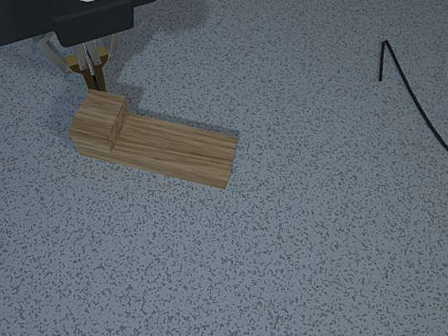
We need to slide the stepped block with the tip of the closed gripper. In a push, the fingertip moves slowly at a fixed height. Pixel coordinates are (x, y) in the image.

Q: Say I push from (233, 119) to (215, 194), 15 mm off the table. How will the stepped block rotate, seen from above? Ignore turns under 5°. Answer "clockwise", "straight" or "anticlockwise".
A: clockwise
